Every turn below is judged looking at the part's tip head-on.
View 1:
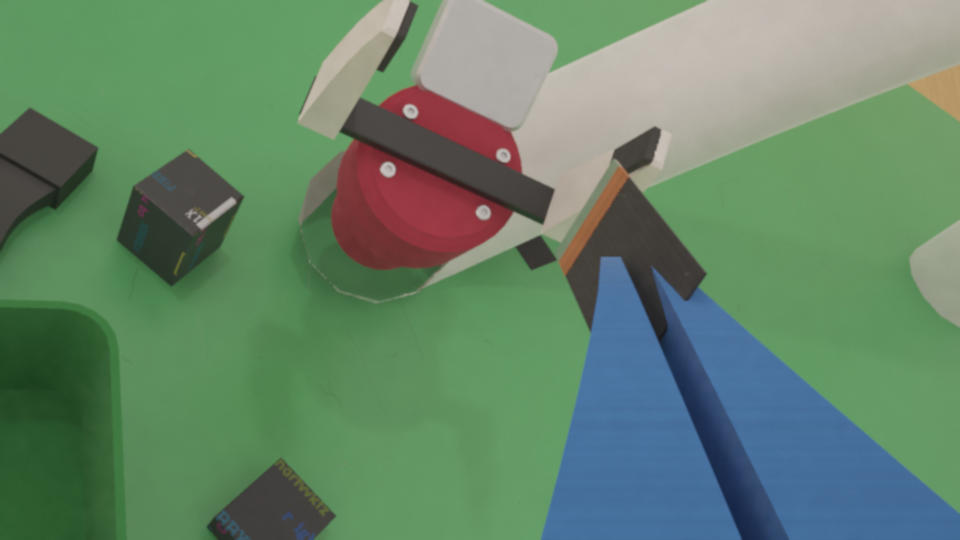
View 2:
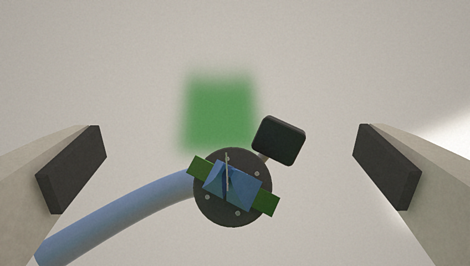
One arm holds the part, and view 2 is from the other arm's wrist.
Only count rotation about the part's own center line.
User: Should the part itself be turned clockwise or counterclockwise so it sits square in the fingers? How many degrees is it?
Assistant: Clockwise, 29.2°
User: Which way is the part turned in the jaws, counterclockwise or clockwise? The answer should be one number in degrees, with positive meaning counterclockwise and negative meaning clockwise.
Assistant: 29.2
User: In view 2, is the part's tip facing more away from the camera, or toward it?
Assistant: Toward
